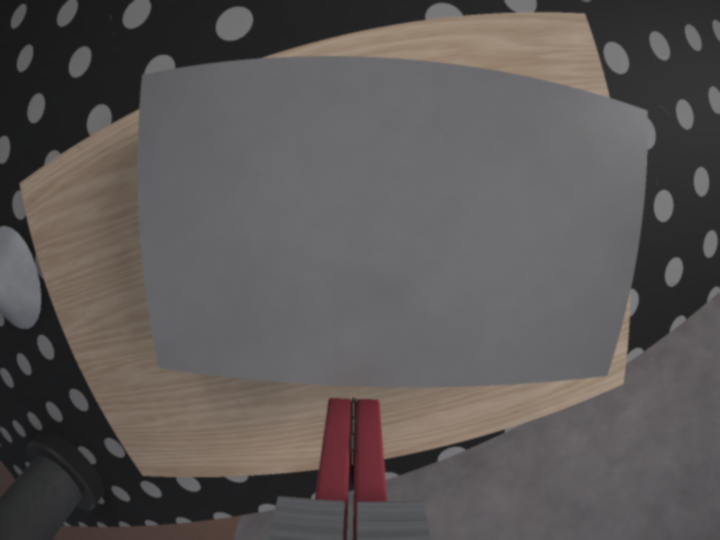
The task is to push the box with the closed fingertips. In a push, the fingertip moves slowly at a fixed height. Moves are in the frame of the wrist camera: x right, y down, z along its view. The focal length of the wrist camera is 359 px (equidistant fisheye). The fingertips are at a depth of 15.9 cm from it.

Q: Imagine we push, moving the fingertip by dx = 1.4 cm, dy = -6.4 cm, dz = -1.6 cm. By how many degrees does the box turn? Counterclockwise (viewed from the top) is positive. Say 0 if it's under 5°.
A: 0

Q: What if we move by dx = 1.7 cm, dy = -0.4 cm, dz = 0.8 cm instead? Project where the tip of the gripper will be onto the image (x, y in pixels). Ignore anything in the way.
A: [389, 401]

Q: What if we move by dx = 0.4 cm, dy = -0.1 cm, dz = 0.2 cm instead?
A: [362, 411]
